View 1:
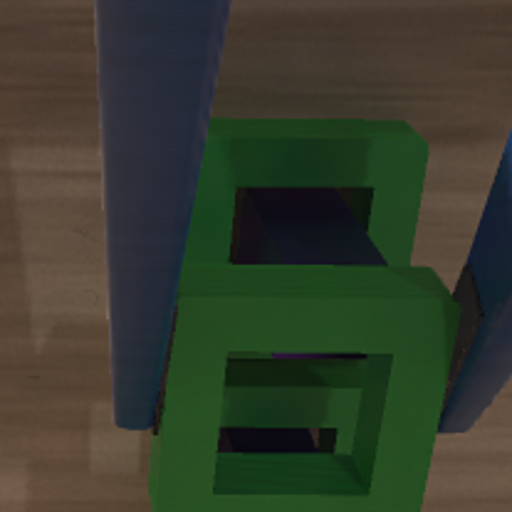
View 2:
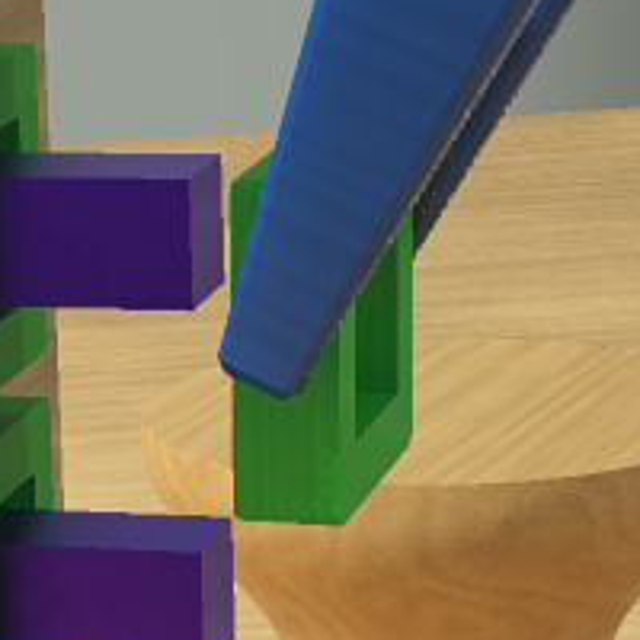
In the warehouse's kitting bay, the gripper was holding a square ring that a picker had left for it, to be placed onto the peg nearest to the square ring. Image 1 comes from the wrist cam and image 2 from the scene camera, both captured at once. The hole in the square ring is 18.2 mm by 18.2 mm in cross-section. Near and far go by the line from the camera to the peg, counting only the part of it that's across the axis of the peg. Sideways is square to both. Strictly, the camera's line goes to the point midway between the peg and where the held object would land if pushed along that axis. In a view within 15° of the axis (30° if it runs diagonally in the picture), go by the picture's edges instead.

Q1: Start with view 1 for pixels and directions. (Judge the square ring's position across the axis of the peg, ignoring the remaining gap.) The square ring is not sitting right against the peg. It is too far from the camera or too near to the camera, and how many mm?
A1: Too far from the camera, by 3 mm.
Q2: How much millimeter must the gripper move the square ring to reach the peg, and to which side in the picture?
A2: 8 mm to the right
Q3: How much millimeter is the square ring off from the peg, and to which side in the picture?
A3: 8 mm to the left
